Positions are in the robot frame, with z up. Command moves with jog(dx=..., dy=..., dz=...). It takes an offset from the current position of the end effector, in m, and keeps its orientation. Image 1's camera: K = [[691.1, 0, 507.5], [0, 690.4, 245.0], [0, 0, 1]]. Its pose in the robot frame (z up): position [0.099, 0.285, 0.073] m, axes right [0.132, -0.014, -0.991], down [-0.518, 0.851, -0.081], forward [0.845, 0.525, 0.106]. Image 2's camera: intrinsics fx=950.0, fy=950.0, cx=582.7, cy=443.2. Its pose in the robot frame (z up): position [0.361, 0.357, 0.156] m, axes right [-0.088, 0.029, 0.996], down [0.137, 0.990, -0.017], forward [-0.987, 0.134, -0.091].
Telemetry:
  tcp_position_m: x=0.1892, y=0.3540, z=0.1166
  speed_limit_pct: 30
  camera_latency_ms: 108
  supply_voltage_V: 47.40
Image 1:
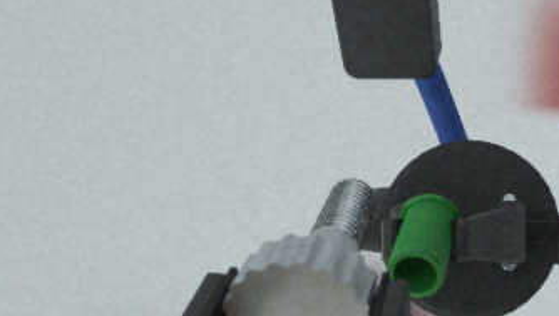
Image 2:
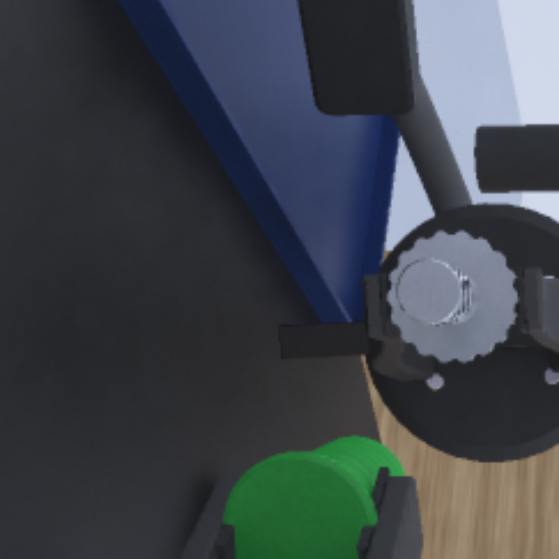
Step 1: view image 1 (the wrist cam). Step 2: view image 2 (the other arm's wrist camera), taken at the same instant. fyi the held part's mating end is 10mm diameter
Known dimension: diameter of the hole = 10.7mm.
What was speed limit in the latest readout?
30%

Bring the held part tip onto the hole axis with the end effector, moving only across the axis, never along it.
jog(dx=0.0008, dy=0.0268, dz=-0.0095)
